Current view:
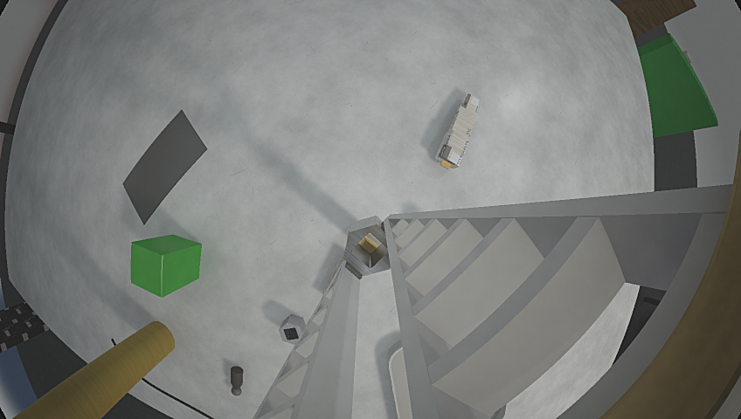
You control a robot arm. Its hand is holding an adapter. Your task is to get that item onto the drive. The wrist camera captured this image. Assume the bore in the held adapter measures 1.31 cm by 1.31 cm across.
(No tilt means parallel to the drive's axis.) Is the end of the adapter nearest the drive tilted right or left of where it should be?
right
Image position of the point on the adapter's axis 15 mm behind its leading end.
(370, 246)
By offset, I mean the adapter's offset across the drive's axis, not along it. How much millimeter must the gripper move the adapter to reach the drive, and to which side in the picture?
1 mm to the left
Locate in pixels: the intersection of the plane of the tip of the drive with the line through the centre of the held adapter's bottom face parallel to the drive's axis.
(369, 237)
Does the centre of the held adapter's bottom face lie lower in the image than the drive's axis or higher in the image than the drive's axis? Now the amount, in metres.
0.009 m higher
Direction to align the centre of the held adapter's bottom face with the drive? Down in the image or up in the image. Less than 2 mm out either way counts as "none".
down
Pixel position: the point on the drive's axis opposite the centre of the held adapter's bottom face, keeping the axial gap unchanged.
(367, 254)
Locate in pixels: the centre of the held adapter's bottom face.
(370, 238)
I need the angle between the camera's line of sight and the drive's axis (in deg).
12
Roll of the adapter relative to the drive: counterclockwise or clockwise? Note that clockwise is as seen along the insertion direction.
clockwise
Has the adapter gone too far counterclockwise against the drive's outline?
No
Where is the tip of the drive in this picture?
(367, 253)
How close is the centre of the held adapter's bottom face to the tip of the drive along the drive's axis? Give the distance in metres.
Unclear when looking along the axis: probably 0.000 to 0.010 m. A side view would help.
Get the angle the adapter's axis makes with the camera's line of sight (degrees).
15
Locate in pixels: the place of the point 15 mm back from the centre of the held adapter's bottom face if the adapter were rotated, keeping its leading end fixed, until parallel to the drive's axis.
(373, 242)
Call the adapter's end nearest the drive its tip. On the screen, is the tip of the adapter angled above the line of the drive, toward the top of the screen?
Yes
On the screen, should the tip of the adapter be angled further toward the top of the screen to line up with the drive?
No
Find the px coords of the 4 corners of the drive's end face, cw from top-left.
(366, 239), (380, 251), (368, 266), (353, 254)
